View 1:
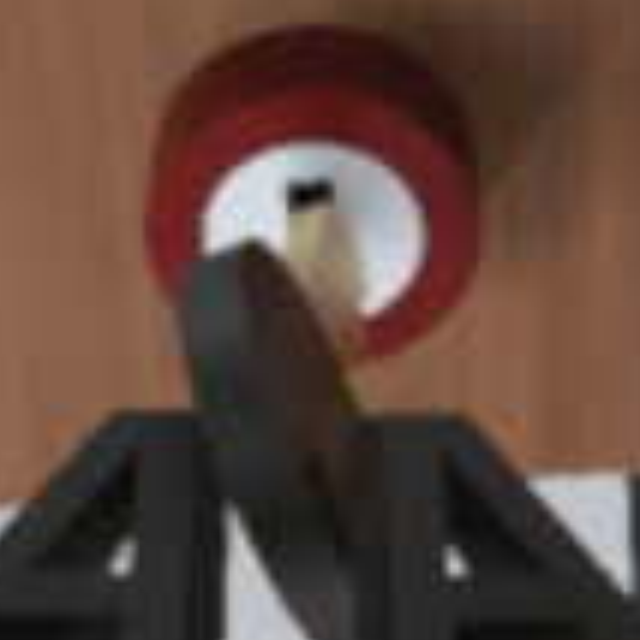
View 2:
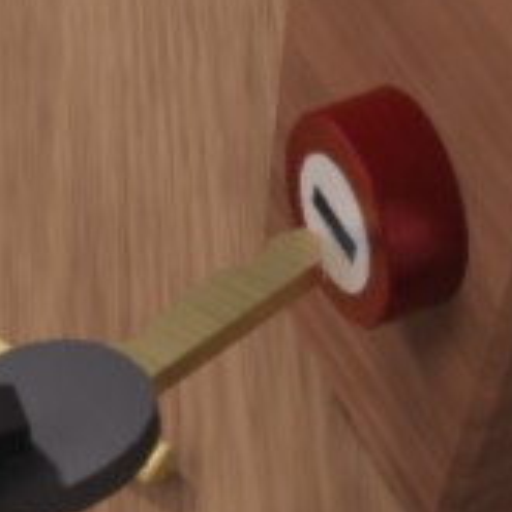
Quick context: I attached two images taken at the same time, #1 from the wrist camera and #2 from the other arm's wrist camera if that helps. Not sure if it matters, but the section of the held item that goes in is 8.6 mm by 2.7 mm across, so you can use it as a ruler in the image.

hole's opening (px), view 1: (313, 237)

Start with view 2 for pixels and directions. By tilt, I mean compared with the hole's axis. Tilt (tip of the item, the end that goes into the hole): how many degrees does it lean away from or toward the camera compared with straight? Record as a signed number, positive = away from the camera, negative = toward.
12°

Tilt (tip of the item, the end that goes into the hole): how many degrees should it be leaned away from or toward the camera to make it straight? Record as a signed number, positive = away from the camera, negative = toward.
-12°
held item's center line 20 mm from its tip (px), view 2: (168, 341)
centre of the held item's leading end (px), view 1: (339, 253)

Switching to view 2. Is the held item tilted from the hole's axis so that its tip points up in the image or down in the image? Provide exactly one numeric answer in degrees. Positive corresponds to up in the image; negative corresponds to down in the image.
12

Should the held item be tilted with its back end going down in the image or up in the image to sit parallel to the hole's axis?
up
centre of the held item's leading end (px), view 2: (313, 242)

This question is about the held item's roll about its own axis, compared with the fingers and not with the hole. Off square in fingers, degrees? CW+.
-25°

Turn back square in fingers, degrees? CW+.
+25°
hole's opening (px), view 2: (334, 224)

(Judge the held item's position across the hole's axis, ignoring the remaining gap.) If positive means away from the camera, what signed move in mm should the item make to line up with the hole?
-1.5 mm

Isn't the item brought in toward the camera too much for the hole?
No

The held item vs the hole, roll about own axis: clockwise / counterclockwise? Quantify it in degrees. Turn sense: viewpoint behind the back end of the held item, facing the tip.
20° counterclockwise
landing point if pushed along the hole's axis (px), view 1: (339, 236)
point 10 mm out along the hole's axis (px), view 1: (312, 321)
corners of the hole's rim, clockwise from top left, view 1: (283, 180), (332, 177), (342, 293), (294, 295)
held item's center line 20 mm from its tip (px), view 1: (319, 348)
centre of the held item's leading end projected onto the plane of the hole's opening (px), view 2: (332, 235)
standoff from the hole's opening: 2.1 mm
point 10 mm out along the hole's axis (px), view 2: (246, 256)

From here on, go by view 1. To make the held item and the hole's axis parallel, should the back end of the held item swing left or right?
right

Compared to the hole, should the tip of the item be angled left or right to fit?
Left.
